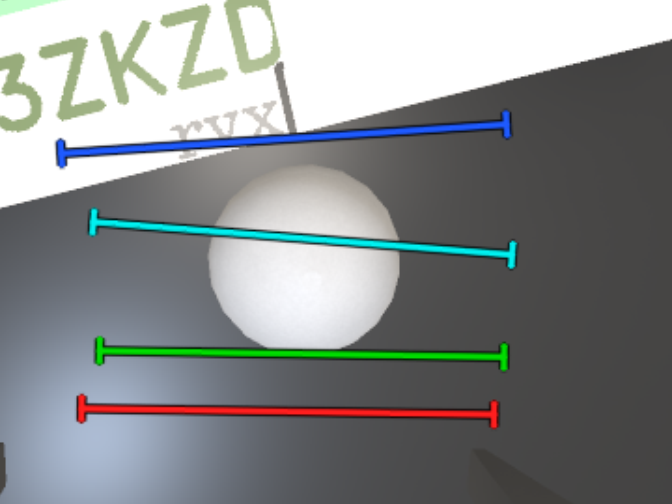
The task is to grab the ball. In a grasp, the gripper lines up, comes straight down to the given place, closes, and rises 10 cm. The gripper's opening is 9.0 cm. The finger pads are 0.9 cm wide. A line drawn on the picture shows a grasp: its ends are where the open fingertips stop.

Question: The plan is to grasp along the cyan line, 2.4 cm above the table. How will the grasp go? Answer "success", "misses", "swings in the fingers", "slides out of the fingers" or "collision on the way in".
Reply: success
